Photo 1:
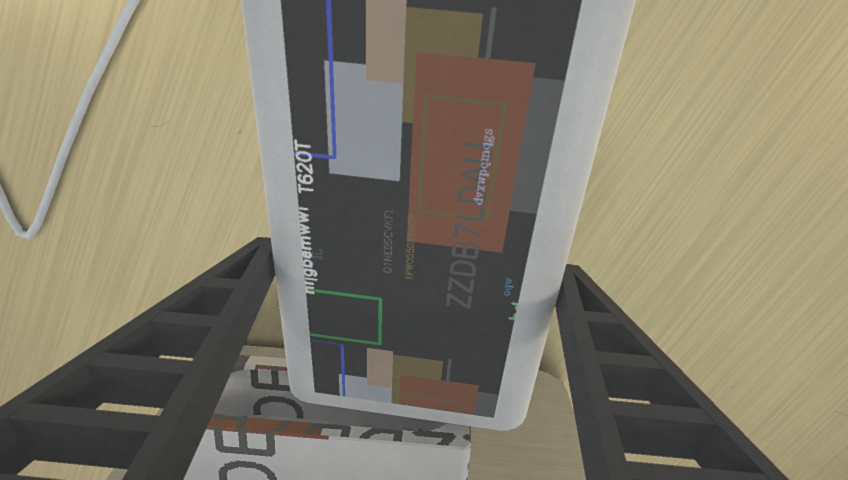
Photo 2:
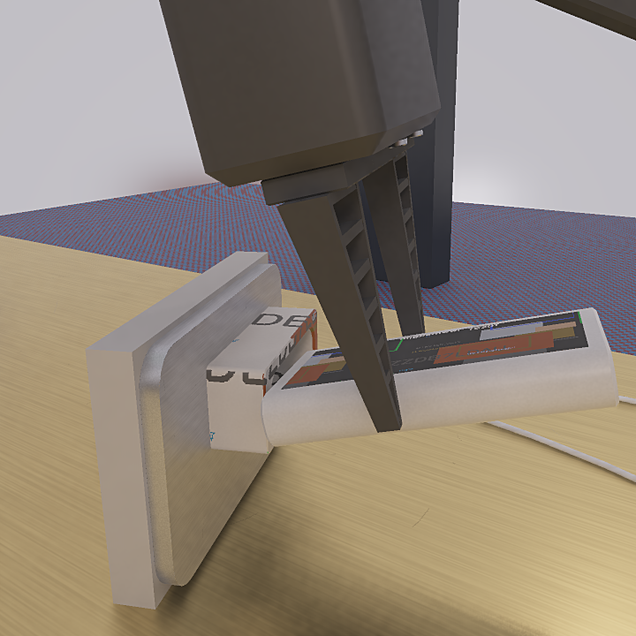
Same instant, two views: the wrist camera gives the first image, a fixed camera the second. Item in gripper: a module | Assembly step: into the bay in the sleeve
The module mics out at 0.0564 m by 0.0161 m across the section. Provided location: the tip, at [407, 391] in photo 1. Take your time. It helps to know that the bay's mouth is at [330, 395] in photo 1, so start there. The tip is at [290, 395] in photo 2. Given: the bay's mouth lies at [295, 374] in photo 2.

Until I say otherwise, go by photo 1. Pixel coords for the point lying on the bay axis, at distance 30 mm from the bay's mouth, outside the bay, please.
[329, 285]

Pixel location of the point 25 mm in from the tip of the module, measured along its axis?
[412, 314]

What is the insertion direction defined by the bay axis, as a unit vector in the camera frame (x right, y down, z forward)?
[-0.06, 0.93, 0.38]

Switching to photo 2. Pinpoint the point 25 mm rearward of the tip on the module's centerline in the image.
[365, 384]

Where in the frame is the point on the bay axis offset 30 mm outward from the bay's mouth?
[382, 380]

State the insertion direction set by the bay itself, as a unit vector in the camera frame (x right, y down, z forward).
[-0.97, -0.05, 0.22]

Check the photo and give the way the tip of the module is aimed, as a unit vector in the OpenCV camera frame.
[-0.94, 0.16, 0.30]

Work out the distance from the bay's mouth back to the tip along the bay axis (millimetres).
3

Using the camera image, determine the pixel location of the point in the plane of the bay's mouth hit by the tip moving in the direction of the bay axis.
[280, 394]

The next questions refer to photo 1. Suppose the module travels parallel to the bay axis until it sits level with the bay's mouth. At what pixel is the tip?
[407, 402]

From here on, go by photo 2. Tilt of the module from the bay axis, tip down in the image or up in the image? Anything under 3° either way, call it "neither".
Down

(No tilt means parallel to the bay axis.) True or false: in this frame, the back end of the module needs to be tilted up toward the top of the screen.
False

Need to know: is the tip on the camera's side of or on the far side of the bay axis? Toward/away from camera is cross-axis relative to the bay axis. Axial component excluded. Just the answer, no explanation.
Camera's side

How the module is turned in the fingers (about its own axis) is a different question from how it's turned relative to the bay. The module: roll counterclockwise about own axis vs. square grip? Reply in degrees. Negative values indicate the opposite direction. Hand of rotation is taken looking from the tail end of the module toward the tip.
-3

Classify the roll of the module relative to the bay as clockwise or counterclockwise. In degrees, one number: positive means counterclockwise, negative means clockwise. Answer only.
-3

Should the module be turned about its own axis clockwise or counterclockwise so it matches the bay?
Counterclockwise

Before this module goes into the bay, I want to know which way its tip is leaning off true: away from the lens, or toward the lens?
Away from the lens
